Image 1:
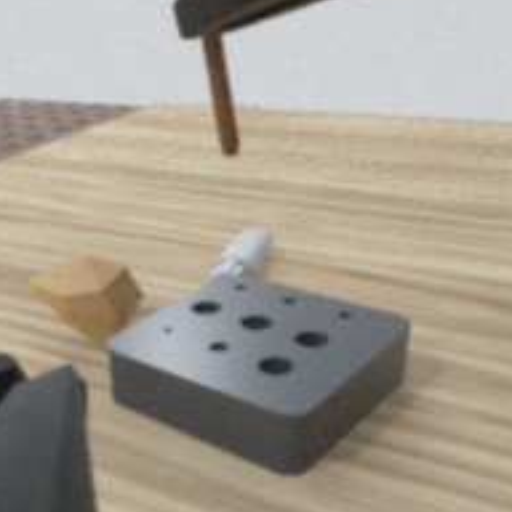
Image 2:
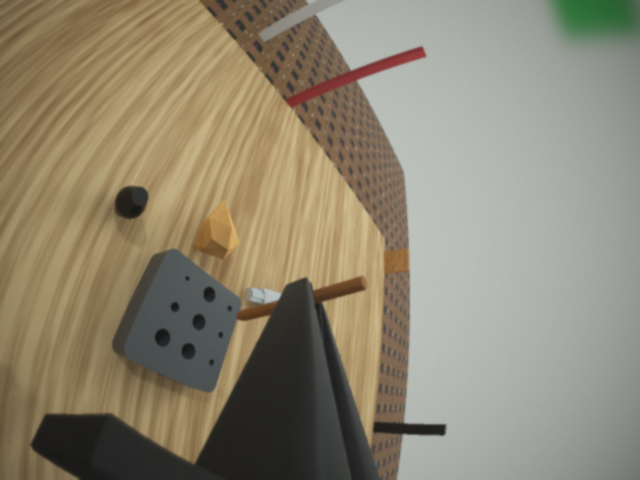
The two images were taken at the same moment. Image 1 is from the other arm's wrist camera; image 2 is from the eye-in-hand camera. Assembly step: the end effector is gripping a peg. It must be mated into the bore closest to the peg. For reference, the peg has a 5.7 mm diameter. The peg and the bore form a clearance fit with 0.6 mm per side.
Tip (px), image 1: (231, 155)
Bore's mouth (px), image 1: (218, 347)
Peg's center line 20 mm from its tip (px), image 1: (219, 83)
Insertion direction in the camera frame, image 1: [0.08, 0.88, 0.48]
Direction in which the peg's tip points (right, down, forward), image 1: [0.23, 0.89, 0.38]
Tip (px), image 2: (238, 316)
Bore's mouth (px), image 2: (175, 307)
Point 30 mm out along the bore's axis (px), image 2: (202, 306)
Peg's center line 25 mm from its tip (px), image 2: (280, 306)
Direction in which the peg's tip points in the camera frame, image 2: [-0.84, 0.32, 0.44]
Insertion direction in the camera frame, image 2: [-0.84, 0.16, 0.52]
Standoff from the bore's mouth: 65.6 mm
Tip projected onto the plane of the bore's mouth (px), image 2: (168, 315)
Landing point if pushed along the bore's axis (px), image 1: (232, 355)

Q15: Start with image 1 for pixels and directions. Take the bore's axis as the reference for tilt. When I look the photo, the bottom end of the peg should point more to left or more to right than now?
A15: left

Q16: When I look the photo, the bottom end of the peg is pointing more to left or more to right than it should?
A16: right

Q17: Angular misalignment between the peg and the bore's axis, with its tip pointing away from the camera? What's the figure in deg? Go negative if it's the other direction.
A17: -4

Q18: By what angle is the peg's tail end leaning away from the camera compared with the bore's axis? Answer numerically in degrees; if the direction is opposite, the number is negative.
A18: 4

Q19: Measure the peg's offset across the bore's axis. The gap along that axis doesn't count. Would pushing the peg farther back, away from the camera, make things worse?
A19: No

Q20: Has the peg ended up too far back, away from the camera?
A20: No

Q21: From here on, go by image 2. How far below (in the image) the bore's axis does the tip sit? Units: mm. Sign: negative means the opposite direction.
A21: 5.4
